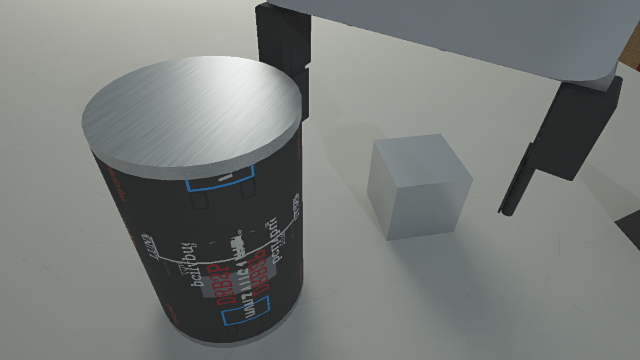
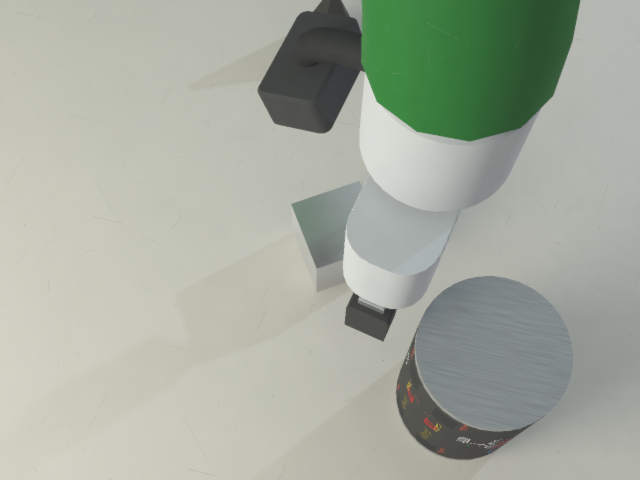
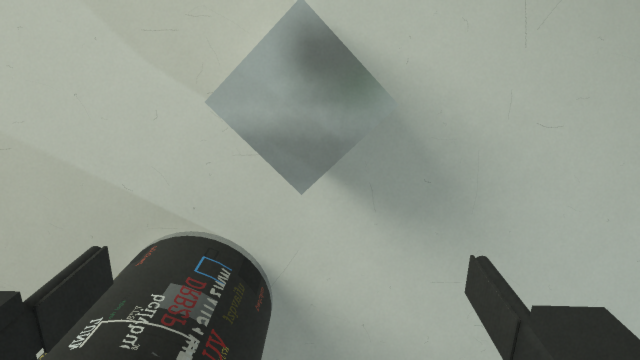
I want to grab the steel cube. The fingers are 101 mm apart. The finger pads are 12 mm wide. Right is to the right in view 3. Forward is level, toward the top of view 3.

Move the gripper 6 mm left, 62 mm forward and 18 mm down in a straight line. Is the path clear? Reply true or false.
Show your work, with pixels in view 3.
Path of the gripper's tip: (287, 269) to (268, 39)
Height above the table: 70 mm to 52 mm
Nothing is in the way.
Answer: true
